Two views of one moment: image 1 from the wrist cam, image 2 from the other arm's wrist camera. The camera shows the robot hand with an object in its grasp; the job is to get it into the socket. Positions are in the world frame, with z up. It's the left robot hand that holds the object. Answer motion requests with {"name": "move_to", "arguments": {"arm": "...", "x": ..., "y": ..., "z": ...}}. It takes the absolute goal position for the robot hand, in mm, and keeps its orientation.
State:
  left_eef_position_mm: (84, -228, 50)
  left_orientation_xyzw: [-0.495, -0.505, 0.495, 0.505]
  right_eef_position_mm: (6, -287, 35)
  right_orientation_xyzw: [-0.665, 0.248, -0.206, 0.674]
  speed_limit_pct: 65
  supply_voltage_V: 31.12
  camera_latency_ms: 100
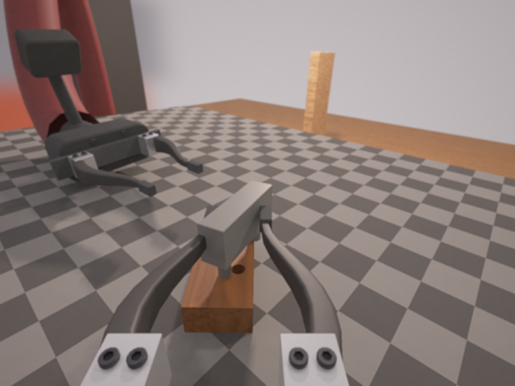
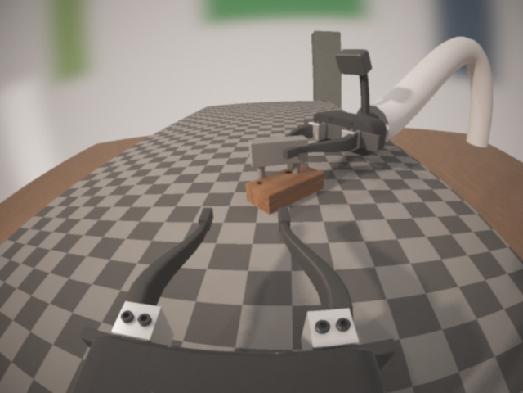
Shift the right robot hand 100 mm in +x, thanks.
{"name": "move_to", "arguments": {"arm": "right", "x": 106, "y": -287, "z": 35}}
